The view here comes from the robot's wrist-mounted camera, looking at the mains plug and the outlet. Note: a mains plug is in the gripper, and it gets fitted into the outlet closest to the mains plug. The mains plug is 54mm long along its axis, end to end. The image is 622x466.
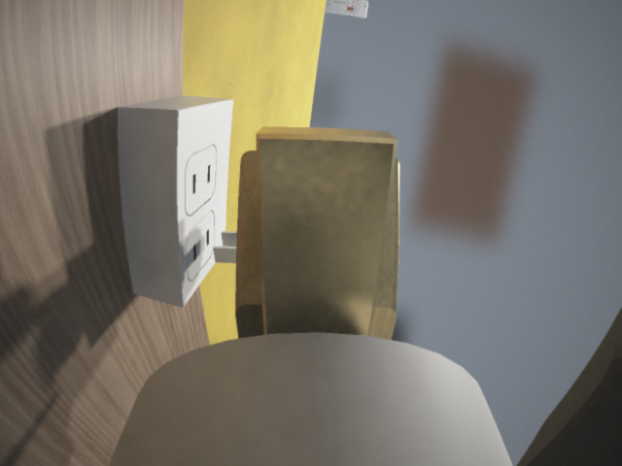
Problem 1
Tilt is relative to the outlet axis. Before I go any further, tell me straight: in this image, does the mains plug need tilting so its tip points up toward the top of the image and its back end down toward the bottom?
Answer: Yes

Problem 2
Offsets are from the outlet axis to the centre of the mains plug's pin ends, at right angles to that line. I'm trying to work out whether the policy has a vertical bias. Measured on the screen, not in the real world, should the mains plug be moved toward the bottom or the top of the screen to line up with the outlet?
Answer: Bottom

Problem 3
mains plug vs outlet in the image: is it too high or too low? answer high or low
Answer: high

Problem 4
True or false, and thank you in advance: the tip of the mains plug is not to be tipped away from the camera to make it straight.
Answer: False

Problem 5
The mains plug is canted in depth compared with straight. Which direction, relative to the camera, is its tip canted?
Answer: Toward the camera
